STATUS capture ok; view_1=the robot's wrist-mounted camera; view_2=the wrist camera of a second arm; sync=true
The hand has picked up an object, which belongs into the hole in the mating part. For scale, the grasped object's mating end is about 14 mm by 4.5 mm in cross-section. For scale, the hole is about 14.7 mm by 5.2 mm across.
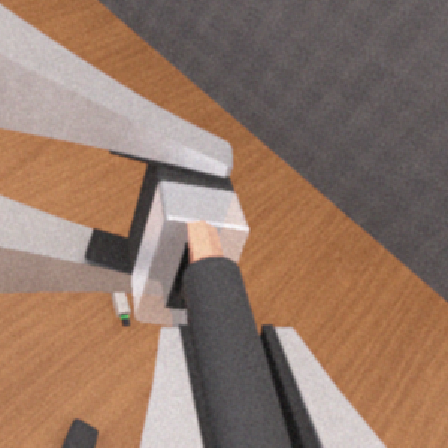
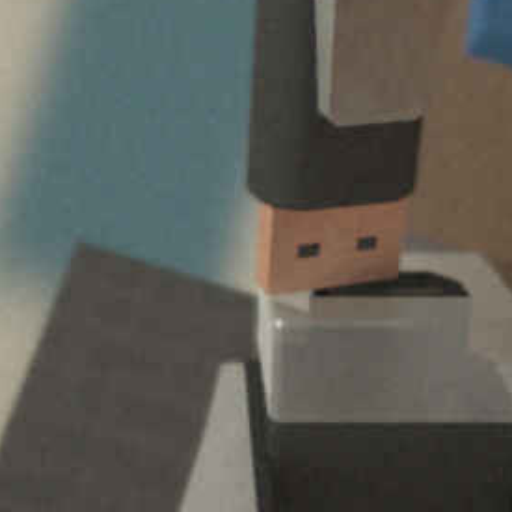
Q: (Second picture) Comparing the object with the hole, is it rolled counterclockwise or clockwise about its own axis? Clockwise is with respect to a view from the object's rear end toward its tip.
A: Counterclockwise
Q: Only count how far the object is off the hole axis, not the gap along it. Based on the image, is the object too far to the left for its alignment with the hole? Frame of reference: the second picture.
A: Yes
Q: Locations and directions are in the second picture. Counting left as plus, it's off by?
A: 6 mm
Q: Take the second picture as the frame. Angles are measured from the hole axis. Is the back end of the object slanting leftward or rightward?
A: It slants rightward.
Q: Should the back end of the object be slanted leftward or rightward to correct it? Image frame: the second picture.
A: It should be slanted leftward.
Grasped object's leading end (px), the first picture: (203, 252)
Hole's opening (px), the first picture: (190, 278)
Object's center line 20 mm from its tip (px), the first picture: (226, 356)
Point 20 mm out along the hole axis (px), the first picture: (211, 380)
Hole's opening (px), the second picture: (386, 283)
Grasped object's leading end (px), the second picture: (323, 277)
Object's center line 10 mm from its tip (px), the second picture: (331, 180)
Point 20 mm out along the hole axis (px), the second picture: (399, 83)
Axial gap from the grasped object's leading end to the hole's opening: 0 mm
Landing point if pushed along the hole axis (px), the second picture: (323, 280)
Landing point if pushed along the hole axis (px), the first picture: (203, 251)
